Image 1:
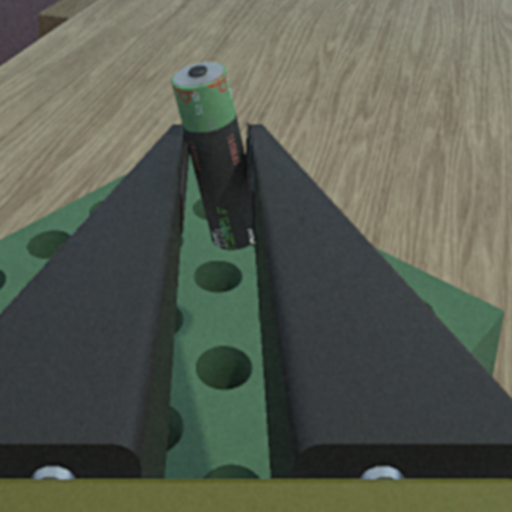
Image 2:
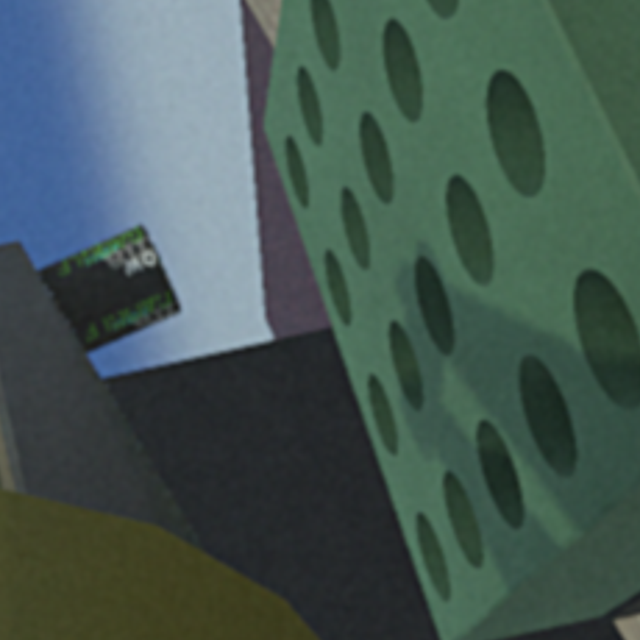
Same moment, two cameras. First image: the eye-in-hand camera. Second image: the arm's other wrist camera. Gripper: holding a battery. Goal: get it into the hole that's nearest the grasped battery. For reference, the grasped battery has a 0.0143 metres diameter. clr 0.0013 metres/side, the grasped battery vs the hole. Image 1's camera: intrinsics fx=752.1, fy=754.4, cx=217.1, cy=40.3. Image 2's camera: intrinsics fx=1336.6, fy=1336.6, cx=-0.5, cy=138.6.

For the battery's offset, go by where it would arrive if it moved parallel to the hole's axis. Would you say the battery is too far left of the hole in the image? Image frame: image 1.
No
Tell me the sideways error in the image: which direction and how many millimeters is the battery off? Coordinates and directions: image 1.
Right, 3 mm
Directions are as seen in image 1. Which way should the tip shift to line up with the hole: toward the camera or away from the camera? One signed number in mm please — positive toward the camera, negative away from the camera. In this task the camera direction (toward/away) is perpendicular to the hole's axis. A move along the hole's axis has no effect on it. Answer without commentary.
3
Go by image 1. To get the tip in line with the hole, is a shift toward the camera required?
yes
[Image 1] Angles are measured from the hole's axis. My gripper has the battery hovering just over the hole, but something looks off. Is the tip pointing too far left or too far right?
Too far right.
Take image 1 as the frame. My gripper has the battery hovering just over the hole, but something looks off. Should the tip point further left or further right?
Further left.
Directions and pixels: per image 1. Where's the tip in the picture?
(237, 234)
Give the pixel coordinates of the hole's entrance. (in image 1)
(224, 367)
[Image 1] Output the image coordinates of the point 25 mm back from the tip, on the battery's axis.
(218, 157)
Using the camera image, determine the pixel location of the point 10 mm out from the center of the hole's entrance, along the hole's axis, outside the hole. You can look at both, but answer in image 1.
(224, 340)
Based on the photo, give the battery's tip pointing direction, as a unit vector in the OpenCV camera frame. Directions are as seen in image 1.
[0.21, 0.90, 0.38]
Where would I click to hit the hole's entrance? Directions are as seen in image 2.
(469, 230)
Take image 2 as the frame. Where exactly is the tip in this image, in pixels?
(163, 267)
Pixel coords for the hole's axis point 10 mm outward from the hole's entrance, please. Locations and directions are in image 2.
(402, 245)
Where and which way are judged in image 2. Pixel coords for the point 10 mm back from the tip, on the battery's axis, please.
(101, 294)
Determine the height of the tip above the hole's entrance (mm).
45
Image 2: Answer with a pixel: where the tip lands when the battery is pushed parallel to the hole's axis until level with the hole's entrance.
(458, 201)
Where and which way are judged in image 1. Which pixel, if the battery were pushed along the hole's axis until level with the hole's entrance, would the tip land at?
(235, 359)
